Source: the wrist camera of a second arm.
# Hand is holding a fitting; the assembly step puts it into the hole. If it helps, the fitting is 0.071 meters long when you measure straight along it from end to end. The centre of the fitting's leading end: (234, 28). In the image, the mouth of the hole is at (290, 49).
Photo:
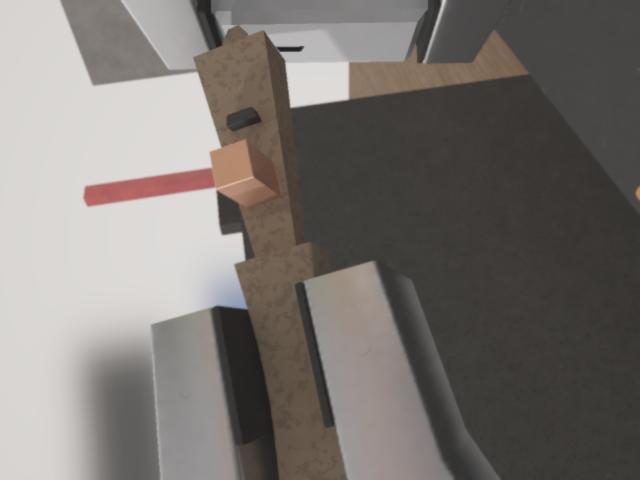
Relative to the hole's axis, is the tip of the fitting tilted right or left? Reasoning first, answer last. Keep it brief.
Tip at (234, 28)
50 mm back along its center line: (300, 345)
If it were straight, that would be at (234, 353)
The difference has a component of 66.8 px right
At about 7.17 px/mm, that's 66.8 / 7.17 = 9.3 mm
Its back end leans asin(9.3 / 50) = 11° that way, so its tip points left
=> left
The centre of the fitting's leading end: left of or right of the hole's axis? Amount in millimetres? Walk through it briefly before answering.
Tip at (234, 28), hole at (290, 49)
Gap along the axis ≈ 1.9 mm
Pushed straight in, it lands at (234, 17)
Its miss has a component of 55.7 px left
Scale that way ≈ 6.04 px/mm
Offset = 55.7 / 6.04 = 9.2 mm
=> left, 9.2 mm
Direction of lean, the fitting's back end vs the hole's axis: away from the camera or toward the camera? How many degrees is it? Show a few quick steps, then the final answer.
If it were straight, the fitting would be seen about 63° from end-on
It's seen about 55° from end-on
Its back end leans 63 - 55 = 8° toward the camera, so its tip points away from the camera
=> toward, 8°
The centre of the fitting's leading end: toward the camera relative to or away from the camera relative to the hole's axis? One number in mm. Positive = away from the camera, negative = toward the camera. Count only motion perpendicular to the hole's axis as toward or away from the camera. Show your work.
Tip at (234, 28), hole at (290, 49)
Gap along the axis ≈ 1.9 mm
Pushed straight in, it lands at (234, 17)
Its miss has a component of 30.5 px toward the camera
Scale that way ≈ 2.89 px/mm
Offset = 30.5 / 2.89 = 10.6 mm
=> -10.6
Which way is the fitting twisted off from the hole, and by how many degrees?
Counterclockwise, 16°
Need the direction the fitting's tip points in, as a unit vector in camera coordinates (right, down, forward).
[-0.22, -0.95, 0.24]
